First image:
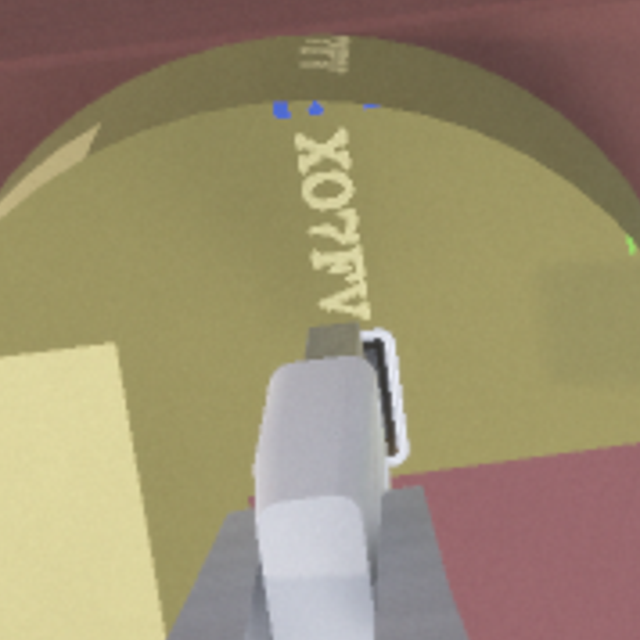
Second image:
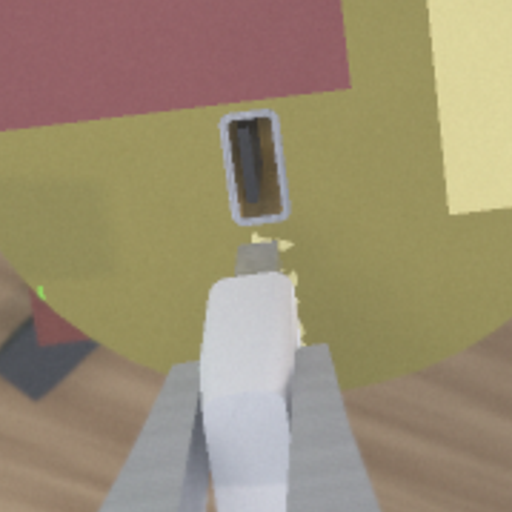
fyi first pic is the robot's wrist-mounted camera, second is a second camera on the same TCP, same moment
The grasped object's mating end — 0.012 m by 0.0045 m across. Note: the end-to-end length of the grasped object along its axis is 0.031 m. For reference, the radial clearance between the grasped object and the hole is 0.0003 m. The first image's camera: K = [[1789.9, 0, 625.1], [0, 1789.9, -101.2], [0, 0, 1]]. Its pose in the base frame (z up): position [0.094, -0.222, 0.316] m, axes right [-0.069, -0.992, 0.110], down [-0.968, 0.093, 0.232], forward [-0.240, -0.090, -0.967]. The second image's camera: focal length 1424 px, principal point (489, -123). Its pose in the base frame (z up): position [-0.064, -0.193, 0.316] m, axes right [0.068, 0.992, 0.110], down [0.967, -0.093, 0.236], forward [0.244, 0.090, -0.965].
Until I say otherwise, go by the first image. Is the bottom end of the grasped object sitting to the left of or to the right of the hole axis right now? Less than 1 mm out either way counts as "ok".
Left

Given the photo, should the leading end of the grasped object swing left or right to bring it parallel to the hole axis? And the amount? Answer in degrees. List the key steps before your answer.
Leading end at (342, 385)
30 mm back along its center line: (320, 591)
If it were straight, that would be at (323, 594)
The difference has a component of 3.7 px left
At about 14.22 px/mm, that's 3.7 / 14.22 = 0.3 mm
Its tail end leans asin(0.3 / 30) = 1° that way, so its leading end points right
Final answer: Left, 1 degree

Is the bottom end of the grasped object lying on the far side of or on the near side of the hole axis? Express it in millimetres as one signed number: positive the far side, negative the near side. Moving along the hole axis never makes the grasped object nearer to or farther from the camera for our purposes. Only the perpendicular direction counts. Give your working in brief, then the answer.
The first image: leading end at (342, 385), hole at (365, 400)
The second image: leading end at (264, 290), hole at (255, 167)
Let g be the gap along the axis, d the offset away from the first image's camera, and s the offset to the right in the first image
s ≈ -2.2 mm
In the first image it looks -1.2 mm out along the axis: 0.48 g + 0.88 d + 0.01 s = -1.2
In the second image it looks 13.1 mm out along the axis: 0.43 g - 0.9 d + 0.03 s = 13.1
Solving: g = 13.0 mm, d = -8.4 mm
Final answer: -8.4

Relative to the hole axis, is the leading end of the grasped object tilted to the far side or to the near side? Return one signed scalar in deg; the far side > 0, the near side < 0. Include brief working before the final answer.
If it were straight, the grasped object would be seen about 29° from end-on
It's seen about 28° from end-on
Its tail end leans 29 - 28 = 1° to the near side, so its leading end points to the far side
Final answer: 1
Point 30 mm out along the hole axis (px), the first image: (353, 590)
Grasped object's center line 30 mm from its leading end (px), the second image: (253, 464)
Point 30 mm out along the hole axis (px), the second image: (240, 301)
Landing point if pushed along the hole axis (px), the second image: (269, 234)
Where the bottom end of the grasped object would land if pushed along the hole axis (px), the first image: (348, 317)

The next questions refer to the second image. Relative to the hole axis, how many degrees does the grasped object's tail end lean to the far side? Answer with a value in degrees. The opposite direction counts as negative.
0

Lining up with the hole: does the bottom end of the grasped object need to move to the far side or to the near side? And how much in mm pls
Near side, 8.4 mm

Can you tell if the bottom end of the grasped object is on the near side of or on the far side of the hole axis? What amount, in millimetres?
Far side, 8.4 mm

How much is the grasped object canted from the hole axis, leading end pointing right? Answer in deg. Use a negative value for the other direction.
-1
